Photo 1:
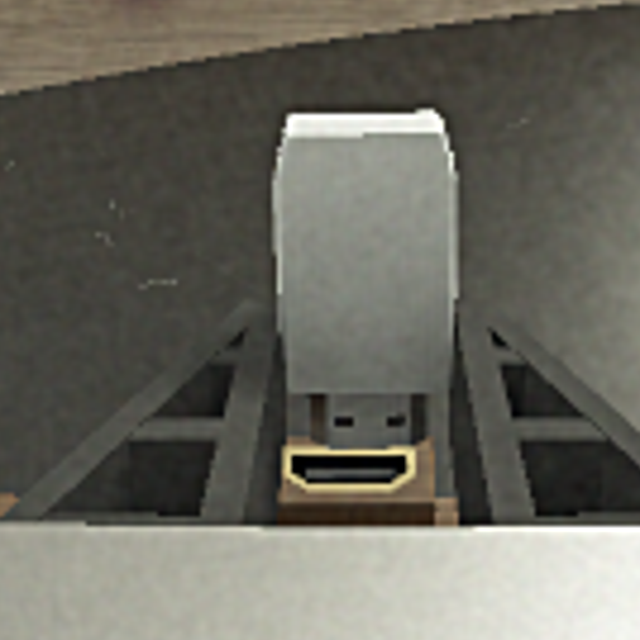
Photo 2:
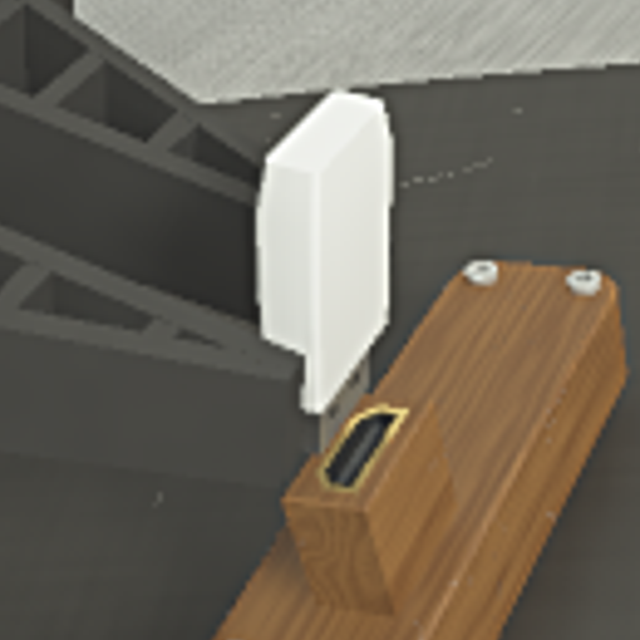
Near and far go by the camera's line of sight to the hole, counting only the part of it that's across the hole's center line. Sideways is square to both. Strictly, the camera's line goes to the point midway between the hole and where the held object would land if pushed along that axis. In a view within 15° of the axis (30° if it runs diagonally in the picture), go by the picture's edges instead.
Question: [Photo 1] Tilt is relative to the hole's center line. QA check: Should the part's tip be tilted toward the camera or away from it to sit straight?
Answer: The tip should be tilted 12° away from the camera.
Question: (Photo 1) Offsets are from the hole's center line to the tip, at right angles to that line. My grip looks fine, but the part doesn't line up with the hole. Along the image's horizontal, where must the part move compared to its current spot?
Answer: To the left of it.
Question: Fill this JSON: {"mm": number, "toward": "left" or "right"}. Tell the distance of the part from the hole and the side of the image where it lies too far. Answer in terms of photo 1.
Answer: {"mm": 3, "toward": "right"}
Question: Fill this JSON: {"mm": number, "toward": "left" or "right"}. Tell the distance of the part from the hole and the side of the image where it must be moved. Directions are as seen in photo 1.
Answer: {"mm": 3, "toward": "left"}
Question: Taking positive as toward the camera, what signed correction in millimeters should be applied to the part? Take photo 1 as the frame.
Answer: -1 mm
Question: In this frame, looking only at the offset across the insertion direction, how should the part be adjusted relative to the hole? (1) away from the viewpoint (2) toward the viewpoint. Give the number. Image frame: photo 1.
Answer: 1
